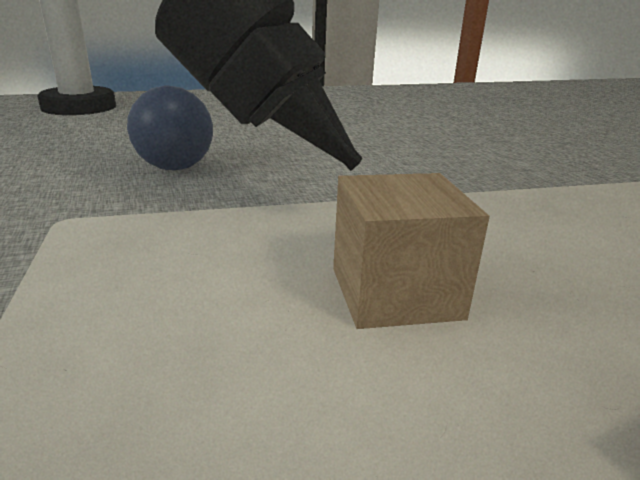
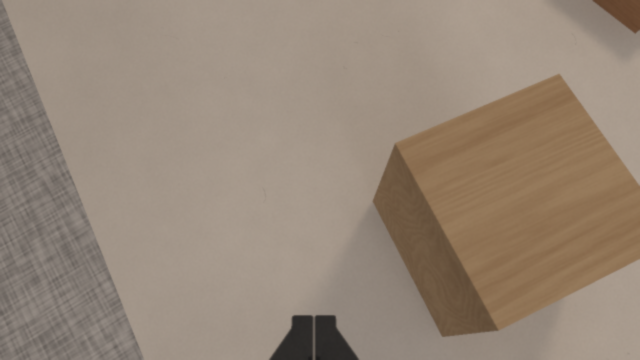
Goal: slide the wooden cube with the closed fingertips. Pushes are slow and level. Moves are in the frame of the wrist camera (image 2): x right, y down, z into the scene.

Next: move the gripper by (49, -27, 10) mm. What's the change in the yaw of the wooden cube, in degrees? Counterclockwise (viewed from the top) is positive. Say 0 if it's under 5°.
0

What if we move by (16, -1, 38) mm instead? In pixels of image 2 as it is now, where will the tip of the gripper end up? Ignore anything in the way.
(359, 289)

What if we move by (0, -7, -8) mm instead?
(313, 308)
